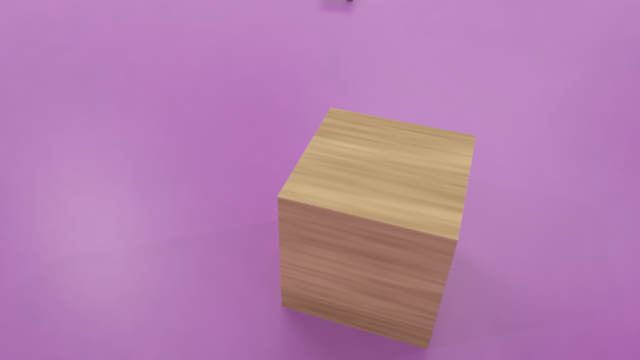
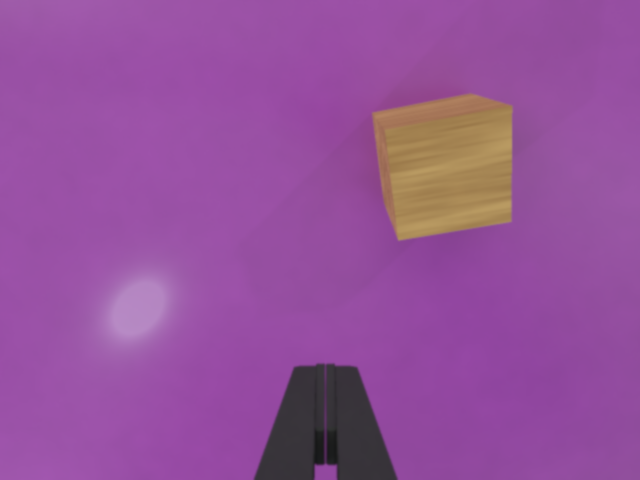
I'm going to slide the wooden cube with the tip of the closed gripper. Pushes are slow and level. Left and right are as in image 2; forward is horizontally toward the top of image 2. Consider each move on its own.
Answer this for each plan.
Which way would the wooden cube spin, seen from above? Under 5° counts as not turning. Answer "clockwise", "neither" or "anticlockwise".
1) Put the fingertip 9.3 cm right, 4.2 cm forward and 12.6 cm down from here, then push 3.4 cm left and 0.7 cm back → anticlockwise
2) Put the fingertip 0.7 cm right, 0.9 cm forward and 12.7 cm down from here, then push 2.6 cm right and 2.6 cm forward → clockwise
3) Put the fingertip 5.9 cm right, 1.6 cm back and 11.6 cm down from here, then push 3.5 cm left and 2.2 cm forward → clockwise
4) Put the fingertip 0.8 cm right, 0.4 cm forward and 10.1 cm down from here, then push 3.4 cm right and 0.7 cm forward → anticlockwise
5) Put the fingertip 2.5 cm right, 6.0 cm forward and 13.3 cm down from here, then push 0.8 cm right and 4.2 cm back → anticlockwise
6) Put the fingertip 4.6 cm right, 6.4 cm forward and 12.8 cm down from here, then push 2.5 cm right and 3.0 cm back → clockwise
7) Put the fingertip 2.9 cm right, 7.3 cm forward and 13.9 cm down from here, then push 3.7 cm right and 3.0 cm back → clockwise
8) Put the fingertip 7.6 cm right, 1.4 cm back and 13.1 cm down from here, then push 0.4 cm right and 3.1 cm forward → anticlockwise
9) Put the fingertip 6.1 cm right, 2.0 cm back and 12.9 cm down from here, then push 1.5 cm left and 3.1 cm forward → clockwise
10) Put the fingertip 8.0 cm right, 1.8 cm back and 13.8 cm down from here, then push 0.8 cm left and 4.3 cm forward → anticlockwise
